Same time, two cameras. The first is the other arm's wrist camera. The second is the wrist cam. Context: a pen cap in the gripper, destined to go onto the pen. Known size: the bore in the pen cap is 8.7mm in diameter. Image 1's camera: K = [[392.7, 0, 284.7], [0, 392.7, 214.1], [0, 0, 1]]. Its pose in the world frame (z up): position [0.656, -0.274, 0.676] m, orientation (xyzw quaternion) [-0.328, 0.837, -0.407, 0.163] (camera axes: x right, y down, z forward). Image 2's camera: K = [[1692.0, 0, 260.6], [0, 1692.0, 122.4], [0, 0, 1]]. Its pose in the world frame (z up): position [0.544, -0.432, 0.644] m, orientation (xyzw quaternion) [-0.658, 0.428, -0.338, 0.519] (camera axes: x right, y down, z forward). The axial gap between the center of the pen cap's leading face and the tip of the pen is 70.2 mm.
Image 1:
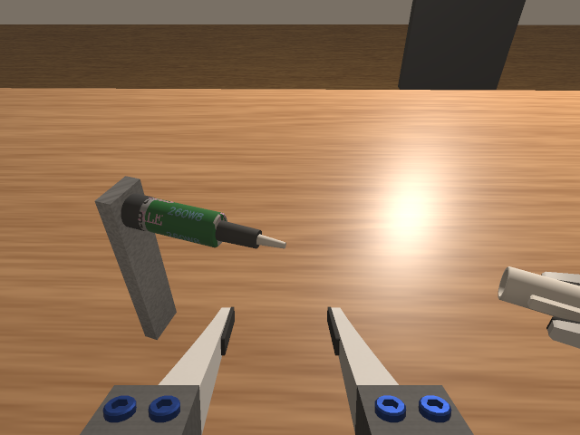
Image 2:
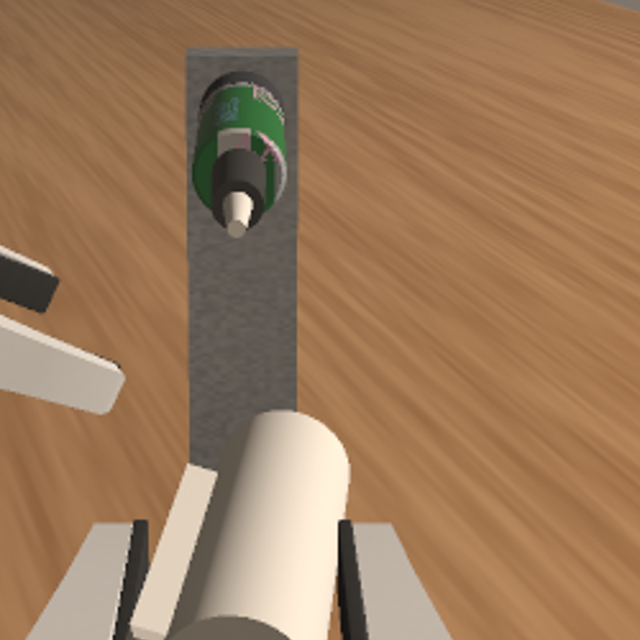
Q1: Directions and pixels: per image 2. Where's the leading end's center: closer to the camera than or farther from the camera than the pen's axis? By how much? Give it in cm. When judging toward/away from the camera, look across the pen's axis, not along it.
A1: 0.08 cm closer
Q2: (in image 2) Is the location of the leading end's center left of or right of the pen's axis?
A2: Right
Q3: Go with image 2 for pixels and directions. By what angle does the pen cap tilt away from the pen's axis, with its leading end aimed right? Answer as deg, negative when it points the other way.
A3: 6
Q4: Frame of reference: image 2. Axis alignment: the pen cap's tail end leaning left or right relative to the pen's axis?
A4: Left
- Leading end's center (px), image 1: [503, 282]
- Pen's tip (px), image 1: [285, 245]
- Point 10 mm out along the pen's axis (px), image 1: [312, 252]
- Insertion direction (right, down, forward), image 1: [-0.94, -0.20, 0.26]
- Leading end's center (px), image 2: [284, 469]
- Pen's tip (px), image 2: [236, 228]
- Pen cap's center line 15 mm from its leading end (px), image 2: [265, 556]
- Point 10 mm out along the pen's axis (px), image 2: [235, 254]
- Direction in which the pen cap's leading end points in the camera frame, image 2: [0.11, -0.23, 0.97]
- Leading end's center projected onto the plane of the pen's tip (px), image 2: [277, 223]
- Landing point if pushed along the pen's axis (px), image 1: [289, 235]
